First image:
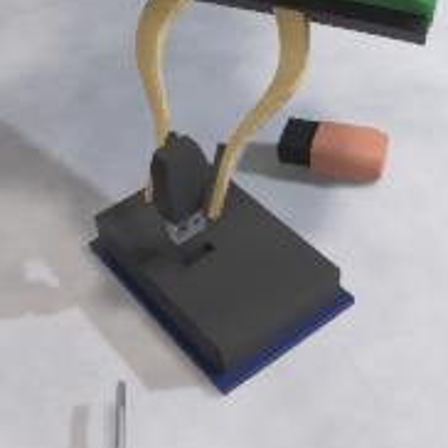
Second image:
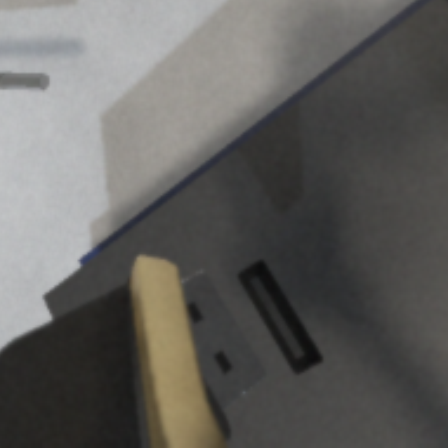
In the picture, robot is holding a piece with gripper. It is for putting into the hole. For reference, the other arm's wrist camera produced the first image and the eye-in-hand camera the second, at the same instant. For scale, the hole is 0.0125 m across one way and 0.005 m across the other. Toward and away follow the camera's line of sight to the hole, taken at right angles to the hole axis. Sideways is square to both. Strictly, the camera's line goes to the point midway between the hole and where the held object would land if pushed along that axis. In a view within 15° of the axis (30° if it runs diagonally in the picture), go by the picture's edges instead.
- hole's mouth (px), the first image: (197, 253)
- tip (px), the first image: (188, 233)
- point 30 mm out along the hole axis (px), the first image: (186, 189)
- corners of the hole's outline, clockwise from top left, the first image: (178, 258), (207, 241), (216, 248), (187, 266)
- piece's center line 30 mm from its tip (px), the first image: (178, 165)
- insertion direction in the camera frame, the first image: [0.08, 0.74, 0.67]
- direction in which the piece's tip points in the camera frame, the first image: [0.06, 0.73, 0.68]
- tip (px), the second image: (223, 327)
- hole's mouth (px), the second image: (278, 315)
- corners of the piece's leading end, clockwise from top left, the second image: (181, 285), (204, 268), (269, 374), (242, 390)
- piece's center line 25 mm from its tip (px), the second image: (79, 421)
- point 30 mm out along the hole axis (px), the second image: (130, 413)
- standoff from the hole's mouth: 11 mm
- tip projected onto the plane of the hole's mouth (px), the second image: (270, 298)
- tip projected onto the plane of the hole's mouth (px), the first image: (192, 256)
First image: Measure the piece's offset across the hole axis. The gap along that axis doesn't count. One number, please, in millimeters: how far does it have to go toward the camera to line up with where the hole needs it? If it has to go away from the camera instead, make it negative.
-1 mm
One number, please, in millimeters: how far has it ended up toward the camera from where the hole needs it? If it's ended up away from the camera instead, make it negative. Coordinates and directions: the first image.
+1 mm
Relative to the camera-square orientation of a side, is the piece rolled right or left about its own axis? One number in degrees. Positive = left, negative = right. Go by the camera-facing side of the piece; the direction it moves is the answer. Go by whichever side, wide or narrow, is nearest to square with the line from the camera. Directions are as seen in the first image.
-31.1
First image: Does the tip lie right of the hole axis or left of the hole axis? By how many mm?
left, 2 mm
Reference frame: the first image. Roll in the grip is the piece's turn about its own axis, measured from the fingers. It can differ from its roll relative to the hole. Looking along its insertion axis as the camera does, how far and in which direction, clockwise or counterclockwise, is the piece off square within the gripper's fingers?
It's 30.7° clockwise off square in the fingers.
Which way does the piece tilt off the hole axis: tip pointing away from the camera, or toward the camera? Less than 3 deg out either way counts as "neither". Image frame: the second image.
neither
